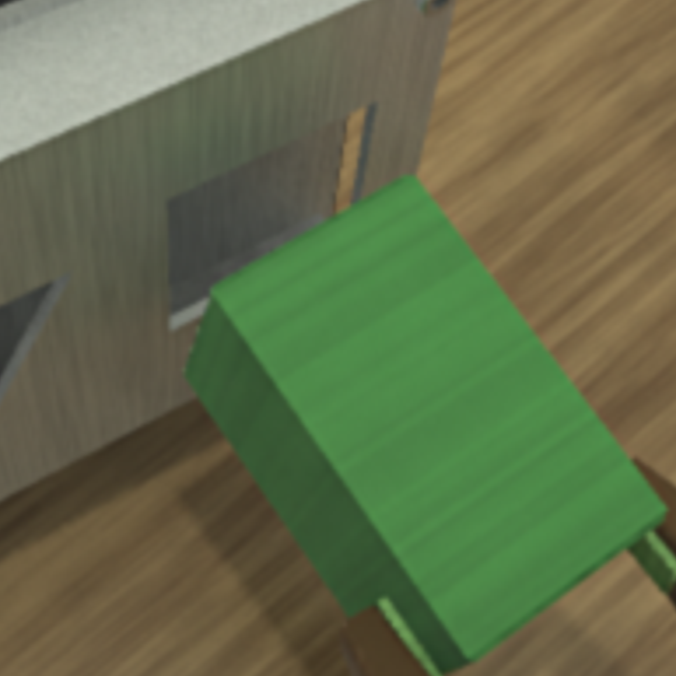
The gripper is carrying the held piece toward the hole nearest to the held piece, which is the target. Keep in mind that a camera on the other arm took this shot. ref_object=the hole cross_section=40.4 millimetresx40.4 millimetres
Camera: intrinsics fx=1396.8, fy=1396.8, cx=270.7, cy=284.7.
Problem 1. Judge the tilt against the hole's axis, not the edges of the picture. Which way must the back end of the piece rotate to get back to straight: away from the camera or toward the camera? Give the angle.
Toward the camera, 13°

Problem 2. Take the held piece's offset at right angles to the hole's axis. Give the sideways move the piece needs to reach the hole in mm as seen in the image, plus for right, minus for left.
+2.7 mm

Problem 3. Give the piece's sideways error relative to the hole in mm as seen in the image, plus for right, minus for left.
-2.7 mm

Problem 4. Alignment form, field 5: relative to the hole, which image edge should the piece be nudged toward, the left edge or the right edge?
Right edge
